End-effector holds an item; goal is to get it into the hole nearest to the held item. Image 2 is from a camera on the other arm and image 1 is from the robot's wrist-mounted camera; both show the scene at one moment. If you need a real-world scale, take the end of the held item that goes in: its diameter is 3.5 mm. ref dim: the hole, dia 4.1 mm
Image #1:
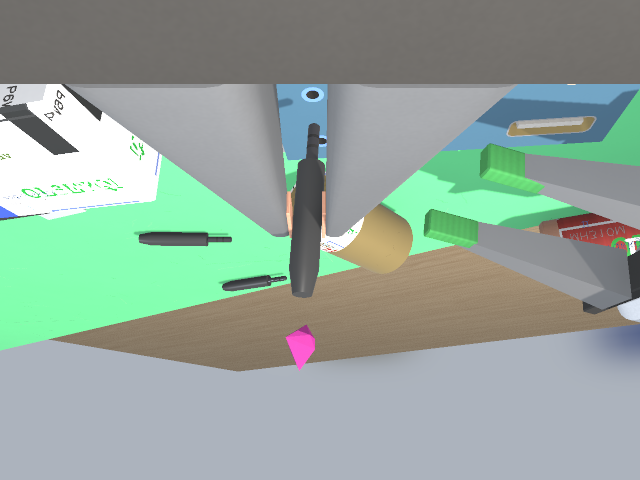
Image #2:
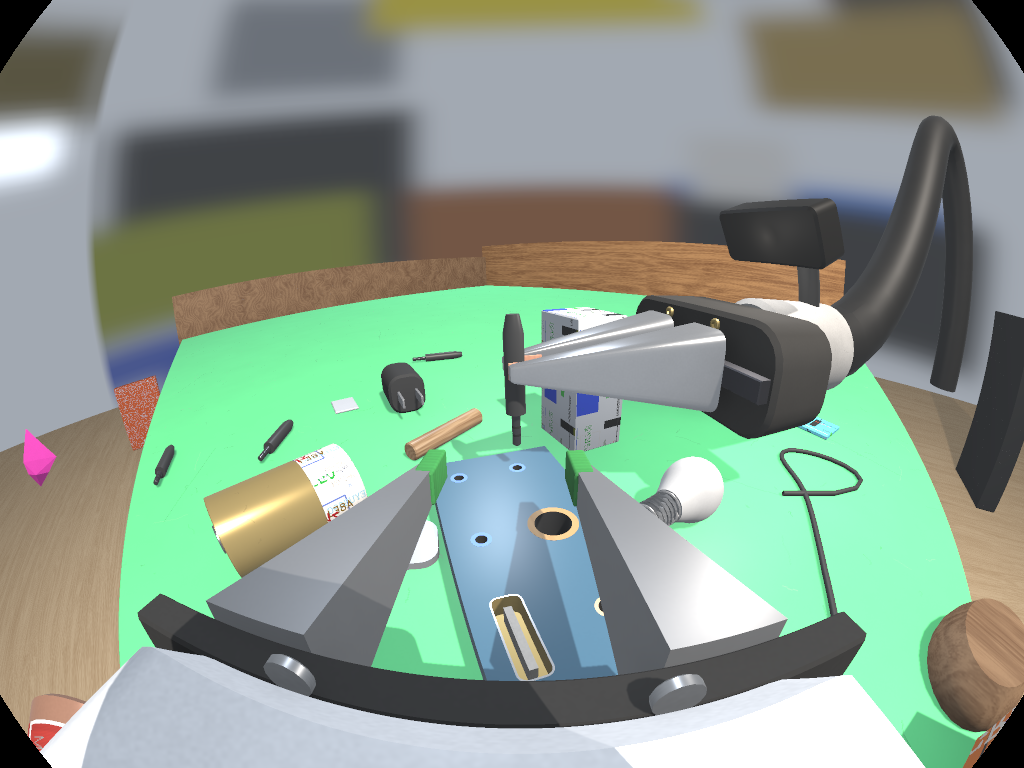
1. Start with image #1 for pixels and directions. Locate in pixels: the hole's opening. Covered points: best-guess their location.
(312, 94)
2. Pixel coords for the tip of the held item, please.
(314, 125)
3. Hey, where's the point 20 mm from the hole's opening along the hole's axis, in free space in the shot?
(312, 149)
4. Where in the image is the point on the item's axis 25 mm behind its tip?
(309, 199)
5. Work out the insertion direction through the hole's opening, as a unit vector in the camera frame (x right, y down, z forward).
[0.00, -0.92, 0.39]
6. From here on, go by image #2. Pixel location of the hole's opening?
(517, 467)
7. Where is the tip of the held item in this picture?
(516, 444)
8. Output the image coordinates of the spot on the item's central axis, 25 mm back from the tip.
(514, 386)
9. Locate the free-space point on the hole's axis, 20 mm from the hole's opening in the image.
(516, 425)
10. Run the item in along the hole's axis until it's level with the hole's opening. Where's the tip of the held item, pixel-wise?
(517, 468)
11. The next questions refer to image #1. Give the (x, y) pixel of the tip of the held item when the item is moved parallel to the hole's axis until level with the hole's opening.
(314, 94)
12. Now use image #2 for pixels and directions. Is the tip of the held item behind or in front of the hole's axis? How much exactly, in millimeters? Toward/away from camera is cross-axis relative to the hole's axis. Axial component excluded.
0.5 mm in front
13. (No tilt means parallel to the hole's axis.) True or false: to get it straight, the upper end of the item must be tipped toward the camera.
True
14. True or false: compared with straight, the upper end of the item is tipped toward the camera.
False
